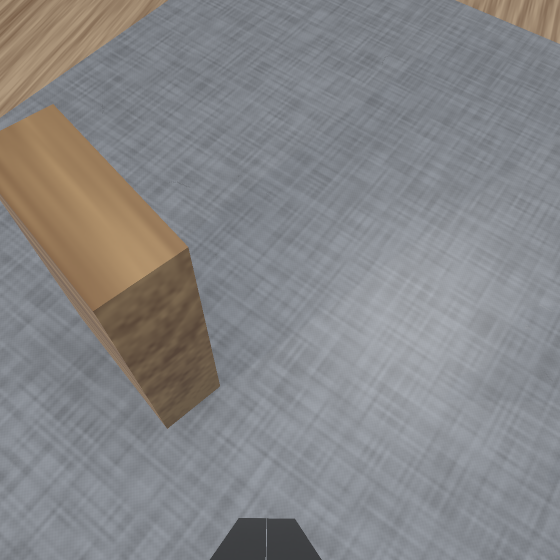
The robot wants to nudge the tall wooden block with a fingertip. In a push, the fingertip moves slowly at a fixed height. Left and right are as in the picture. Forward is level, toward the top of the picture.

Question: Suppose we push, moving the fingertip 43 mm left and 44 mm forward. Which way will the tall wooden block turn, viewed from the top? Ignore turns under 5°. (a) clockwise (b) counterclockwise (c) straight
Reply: a

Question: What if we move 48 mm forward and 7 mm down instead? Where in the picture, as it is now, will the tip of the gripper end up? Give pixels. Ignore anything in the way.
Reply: [268, 358]

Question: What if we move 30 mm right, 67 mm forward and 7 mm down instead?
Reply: [361, 306]
